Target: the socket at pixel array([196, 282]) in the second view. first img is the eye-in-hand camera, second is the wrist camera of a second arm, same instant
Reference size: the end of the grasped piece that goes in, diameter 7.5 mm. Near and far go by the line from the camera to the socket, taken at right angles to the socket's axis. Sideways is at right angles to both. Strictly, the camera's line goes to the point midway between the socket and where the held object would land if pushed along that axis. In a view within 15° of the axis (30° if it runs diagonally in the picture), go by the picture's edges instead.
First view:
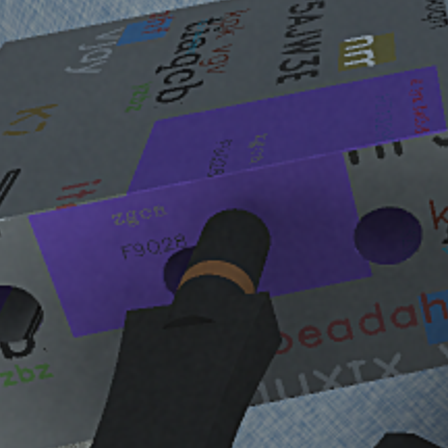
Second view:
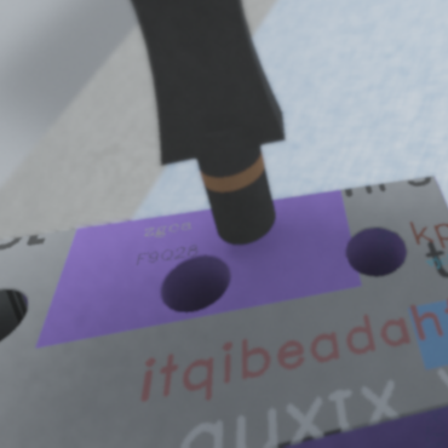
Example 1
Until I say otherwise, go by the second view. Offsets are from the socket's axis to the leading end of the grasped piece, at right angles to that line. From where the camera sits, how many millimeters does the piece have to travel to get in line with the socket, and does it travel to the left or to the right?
7 mm, to the left

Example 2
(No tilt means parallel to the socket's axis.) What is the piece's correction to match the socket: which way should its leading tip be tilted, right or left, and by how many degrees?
Left, 6 degrees

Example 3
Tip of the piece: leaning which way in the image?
Right

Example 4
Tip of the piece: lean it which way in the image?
Left

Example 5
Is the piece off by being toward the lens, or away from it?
Away from the lens, 5 mm.

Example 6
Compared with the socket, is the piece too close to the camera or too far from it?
Too far
